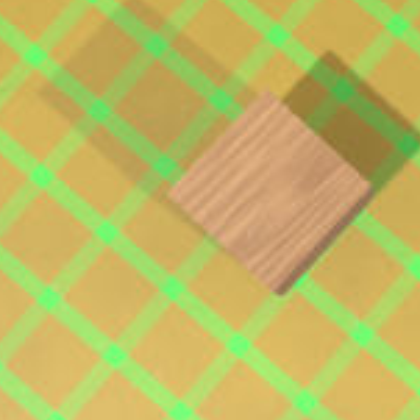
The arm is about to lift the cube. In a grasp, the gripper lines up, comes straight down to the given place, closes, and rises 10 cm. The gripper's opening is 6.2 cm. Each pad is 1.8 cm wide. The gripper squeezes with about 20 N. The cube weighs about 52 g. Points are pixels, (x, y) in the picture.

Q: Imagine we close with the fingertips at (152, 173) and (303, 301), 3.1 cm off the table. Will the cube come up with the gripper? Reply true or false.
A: true
